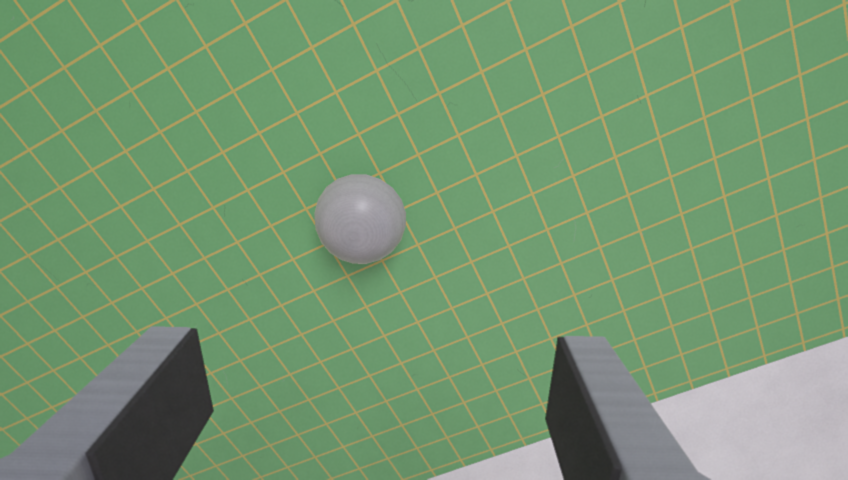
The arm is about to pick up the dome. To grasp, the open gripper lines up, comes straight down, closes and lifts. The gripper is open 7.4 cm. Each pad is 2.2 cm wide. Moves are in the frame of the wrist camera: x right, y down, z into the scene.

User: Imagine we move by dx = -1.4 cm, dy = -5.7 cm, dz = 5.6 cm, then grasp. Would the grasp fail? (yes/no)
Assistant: yes

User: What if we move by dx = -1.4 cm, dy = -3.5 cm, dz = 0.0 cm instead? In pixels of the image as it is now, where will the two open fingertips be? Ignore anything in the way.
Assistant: (141, 210) and (485, 217)

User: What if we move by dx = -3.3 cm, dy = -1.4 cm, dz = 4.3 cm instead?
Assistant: (165, 286) and (405, 291)
